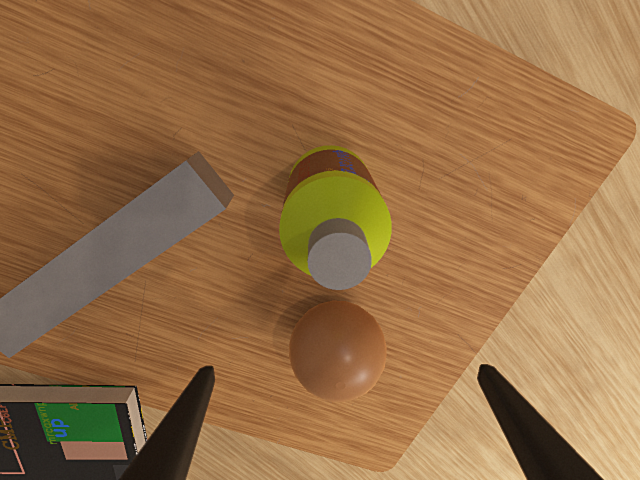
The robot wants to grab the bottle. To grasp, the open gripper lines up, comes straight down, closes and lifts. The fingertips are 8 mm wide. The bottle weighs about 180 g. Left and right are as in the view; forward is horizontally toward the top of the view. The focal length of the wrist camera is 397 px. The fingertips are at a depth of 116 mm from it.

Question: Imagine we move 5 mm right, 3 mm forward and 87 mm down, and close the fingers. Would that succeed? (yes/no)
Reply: yes

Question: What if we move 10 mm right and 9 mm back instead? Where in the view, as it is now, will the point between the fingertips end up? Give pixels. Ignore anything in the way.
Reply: (379, 396)

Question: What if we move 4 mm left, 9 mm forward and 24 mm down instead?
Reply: (331, 301)

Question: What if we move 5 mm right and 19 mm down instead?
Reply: (357, 332)

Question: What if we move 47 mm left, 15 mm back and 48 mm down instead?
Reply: (224, 321)
